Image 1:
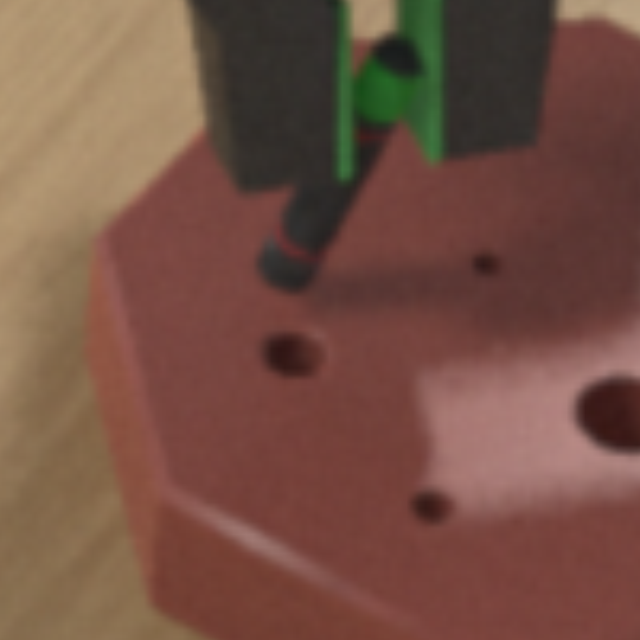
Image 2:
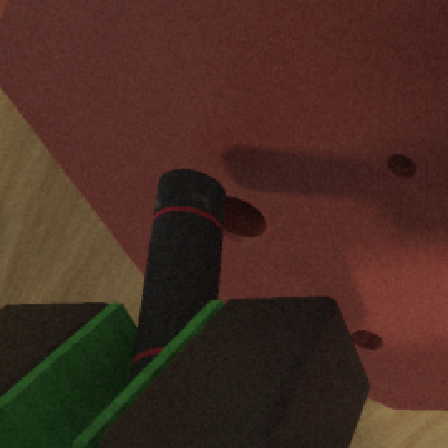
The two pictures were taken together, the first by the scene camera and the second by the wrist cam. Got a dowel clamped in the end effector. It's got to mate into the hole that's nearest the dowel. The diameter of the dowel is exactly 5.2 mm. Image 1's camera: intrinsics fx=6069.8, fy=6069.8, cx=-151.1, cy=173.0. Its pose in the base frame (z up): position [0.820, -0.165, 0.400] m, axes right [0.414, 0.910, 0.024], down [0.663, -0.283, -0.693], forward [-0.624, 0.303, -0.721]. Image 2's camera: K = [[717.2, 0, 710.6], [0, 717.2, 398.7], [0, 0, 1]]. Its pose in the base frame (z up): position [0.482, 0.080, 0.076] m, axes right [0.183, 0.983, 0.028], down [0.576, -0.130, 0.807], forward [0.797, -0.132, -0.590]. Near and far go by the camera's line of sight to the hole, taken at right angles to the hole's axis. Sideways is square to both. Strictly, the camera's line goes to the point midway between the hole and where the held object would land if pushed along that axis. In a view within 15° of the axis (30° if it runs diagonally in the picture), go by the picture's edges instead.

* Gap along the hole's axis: 3.5 mm
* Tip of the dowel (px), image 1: (284, 270)
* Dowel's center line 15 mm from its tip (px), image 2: (179, 314)
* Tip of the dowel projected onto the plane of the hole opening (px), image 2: (207, 167)
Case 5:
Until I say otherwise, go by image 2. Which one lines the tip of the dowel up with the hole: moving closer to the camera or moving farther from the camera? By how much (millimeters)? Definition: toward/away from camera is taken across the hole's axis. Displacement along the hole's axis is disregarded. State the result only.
Farther, 4.9 mm
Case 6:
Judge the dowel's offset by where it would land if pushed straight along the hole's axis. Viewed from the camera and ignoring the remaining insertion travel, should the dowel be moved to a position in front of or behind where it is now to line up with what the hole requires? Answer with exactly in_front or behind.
behind
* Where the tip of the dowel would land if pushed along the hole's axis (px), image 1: (281, 297)
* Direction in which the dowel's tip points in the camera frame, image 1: [-0.29, 0.63, 0.72]
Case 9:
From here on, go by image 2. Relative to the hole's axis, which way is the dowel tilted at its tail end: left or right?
Right
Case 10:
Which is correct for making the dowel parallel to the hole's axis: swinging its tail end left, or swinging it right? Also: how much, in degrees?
Left, 14 deg
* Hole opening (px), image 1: (296, 352)
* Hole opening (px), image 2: (236, 219)
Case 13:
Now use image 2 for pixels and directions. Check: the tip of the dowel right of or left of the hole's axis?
Left
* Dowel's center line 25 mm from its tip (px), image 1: (385, 83)
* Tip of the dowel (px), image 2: (192, 190)
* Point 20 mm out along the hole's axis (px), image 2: (153, 370)
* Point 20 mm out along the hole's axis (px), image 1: (314, 190)
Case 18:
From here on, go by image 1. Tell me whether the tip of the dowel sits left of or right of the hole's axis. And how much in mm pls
Left, 1.8 mm
